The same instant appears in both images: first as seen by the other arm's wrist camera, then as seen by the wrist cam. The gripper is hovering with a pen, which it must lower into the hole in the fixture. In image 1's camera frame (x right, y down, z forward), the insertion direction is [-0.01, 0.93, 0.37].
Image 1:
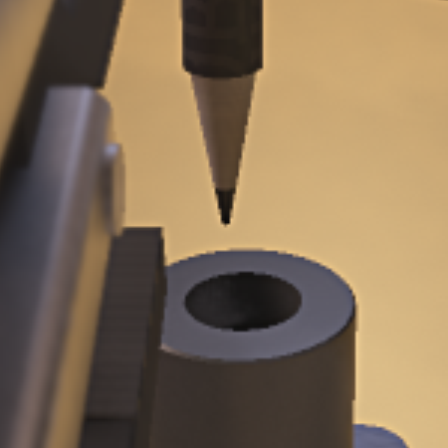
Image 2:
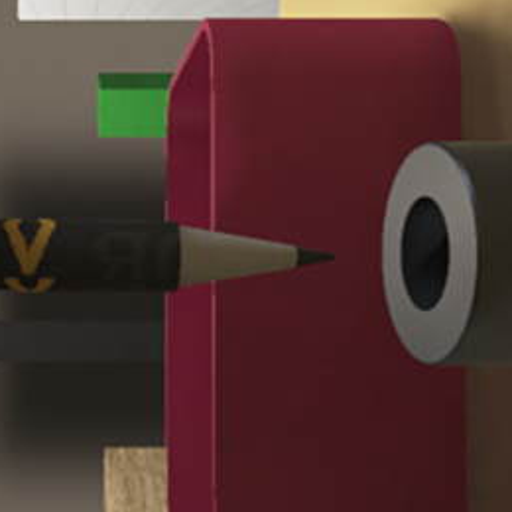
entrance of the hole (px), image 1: (243, 300)
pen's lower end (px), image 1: (225, 223)
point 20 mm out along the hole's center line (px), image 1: (241, 157)
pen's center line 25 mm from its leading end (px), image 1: (222, 32)
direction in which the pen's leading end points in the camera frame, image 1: [-0.01, 0.93, 0.36]
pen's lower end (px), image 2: (333, 257)
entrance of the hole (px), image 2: (423, 253)
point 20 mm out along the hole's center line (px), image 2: (270, 253)
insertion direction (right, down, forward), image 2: [1.00, 0.00, 0.00]
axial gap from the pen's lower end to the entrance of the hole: 11.2 mm
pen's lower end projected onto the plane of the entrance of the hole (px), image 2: (417, 257)
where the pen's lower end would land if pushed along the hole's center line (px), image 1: (227, 301)
